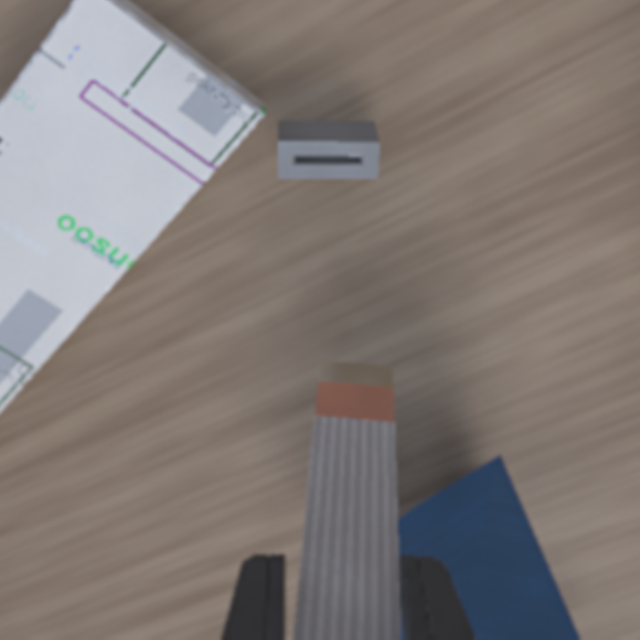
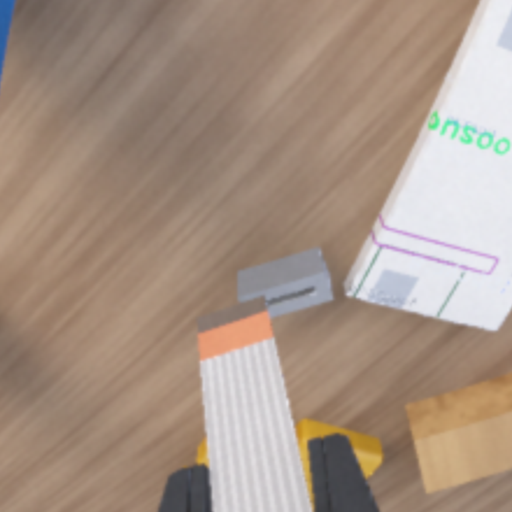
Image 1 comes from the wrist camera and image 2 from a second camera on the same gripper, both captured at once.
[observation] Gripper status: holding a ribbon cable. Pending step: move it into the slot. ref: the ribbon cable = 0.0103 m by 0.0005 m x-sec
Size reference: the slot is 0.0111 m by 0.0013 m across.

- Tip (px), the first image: (356, 364)
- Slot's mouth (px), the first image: (328, 160)
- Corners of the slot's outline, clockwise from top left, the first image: (294, 156), (362, 157), (361, 164), (294, 163)
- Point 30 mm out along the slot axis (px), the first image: (337, 269)
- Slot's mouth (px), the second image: (285, 298)
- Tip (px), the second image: (230, 307)
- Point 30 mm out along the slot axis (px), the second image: (296, 415)
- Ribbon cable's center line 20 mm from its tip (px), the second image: (244, 400)
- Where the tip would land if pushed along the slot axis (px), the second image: (231, 219)
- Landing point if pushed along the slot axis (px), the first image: (345, 262)
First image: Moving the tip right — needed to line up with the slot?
No
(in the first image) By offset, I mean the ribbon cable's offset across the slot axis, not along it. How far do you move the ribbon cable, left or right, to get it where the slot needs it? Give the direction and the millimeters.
1 mm left
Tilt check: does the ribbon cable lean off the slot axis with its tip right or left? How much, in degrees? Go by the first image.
5.9° right
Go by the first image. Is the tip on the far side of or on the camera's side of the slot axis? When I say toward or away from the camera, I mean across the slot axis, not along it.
Far side
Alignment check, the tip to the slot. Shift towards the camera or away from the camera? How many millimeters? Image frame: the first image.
20 mm towards
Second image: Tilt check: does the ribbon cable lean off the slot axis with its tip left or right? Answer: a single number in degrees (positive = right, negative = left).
-5.4
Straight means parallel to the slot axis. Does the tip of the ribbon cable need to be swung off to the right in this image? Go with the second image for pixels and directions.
Yes.
